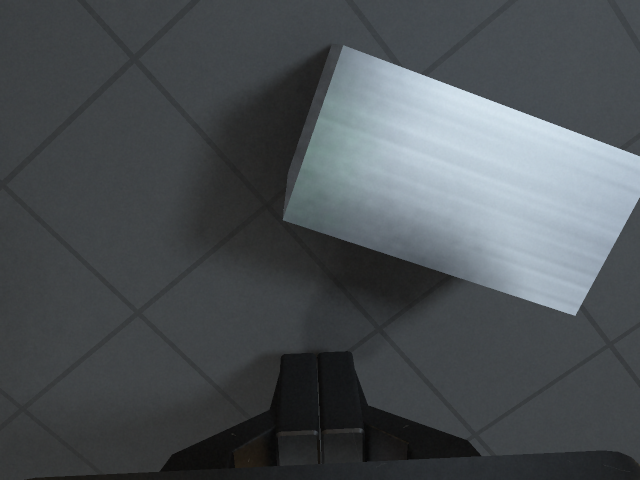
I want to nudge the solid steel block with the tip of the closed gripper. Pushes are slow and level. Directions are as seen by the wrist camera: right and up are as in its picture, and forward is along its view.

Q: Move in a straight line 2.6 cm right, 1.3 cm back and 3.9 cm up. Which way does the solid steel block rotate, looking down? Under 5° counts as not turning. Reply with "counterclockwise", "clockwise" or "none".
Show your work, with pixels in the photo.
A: The push goes from (317, 378) to (447, 195).
In the photo, it goes mostly up.
The center of mass is at (443, 168). Projected to the push's height, it's at (432, 158).
The push's line passes right of the center of mass.
Pushing up, right of the center of mass, turns it counterclockwise.
Answer: counterclockwise

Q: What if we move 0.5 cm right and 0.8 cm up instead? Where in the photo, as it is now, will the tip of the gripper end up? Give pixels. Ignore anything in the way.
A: (342, 343)

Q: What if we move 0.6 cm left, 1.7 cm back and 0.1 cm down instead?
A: (285, 405)
